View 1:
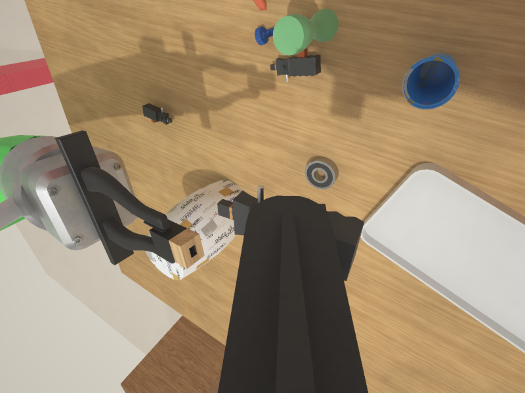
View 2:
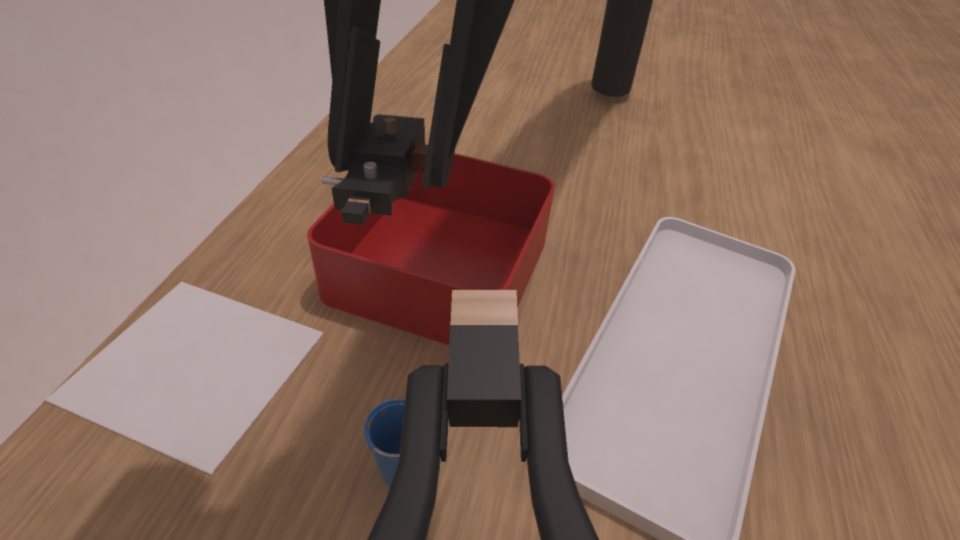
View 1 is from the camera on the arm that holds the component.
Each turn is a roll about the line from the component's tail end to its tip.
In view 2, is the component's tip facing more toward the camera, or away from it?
toward
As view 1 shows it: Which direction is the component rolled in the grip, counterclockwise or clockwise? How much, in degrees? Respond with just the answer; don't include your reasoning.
6 deg clockwise
